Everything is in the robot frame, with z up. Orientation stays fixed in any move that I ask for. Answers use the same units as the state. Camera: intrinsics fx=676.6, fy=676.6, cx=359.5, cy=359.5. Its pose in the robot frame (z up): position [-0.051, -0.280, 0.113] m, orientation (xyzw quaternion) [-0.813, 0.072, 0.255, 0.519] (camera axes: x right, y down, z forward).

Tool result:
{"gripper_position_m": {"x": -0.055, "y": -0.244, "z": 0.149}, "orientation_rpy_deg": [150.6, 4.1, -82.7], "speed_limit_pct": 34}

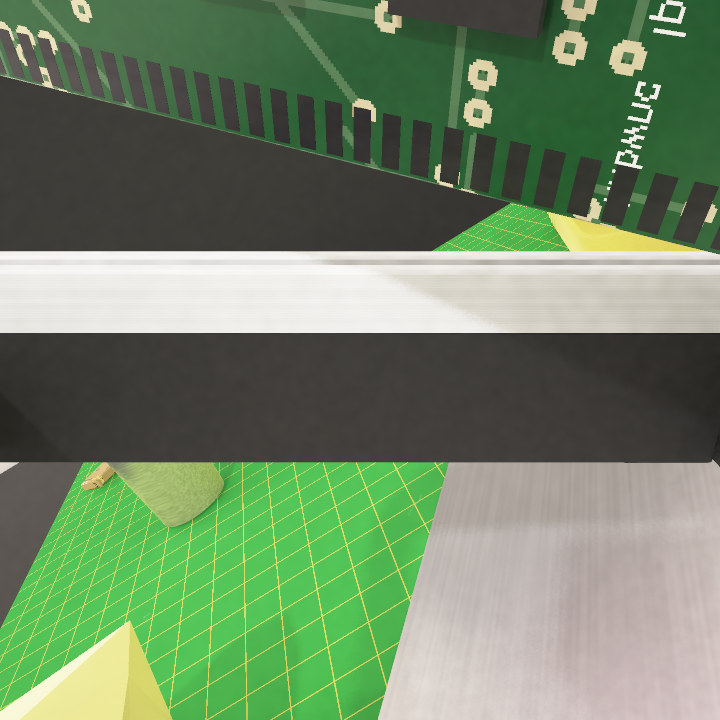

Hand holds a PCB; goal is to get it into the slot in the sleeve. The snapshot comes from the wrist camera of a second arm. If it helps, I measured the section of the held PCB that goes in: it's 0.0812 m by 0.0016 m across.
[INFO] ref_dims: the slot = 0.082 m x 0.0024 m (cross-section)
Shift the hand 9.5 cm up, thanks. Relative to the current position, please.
{"x": 0.000, "y": 0.000, "z": 0.095}
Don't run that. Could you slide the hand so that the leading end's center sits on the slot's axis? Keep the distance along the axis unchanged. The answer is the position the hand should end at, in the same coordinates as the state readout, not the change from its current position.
{"x": -0.045, "y": -0.226, "z": 0.143}
